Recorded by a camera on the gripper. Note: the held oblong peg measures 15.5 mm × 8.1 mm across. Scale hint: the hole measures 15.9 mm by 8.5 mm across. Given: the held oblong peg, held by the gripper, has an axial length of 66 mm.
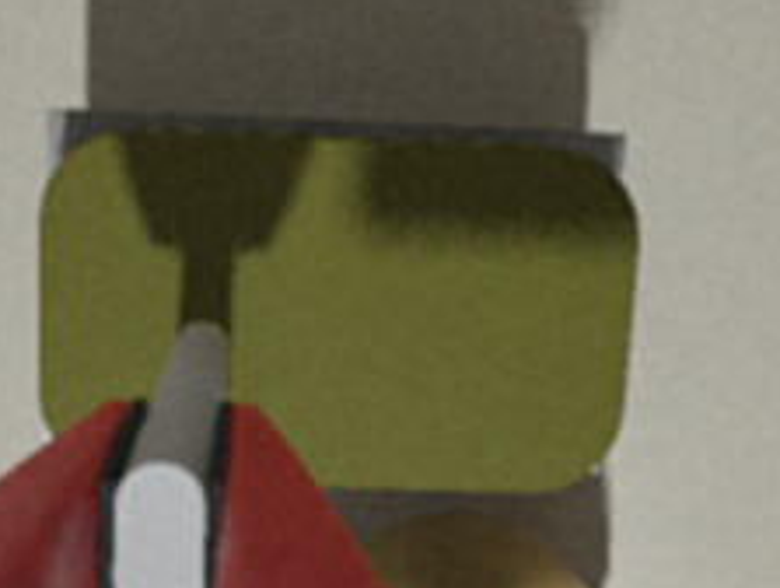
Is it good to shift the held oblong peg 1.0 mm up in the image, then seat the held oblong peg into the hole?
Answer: No. That move goes the wrong way. Shift the held oblong peg 1.0 mm down in the image. Then push it straight in.
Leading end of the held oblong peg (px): [200, 375]
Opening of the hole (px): [201, 371]
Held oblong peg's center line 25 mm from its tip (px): [189, 421]
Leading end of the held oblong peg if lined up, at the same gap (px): [198, 382]
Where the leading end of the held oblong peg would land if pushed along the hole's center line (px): [203, 364]
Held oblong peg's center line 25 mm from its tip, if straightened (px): [189, 421]
